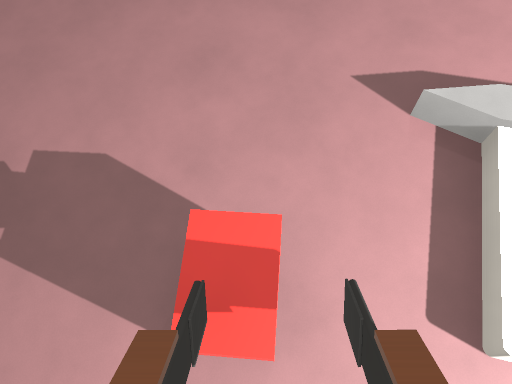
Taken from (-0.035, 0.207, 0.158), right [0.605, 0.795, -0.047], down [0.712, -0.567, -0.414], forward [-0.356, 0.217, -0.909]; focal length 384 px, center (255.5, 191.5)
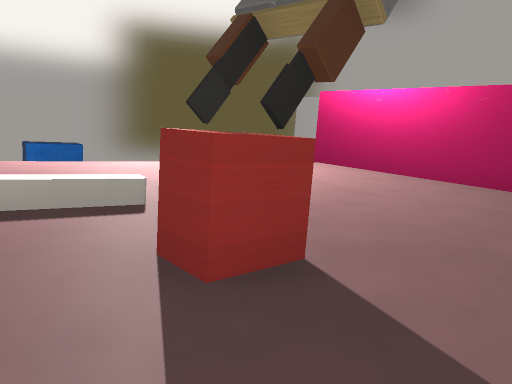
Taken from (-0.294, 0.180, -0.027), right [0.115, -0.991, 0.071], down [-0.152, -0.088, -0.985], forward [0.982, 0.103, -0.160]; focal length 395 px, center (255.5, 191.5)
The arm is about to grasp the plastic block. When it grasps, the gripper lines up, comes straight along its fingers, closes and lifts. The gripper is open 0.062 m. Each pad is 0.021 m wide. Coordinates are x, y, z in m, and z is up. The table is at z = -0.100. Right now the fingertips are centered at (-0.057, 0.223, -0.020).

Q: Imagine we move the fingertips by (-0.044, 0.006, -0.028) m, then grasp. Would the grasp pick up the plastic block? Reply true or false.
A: true
